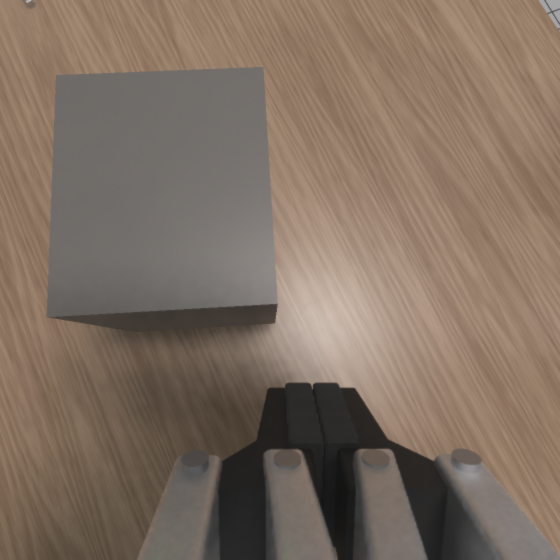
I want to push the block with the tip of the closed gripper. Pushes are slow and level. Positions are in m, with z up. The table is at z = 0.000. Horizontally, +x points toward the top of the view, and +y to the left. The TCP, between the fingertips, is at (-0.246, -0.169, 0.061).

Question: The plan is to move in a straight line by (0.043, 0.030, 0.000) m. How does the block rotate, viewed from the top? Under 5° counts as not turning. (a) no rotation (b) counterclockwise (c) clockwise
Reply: a
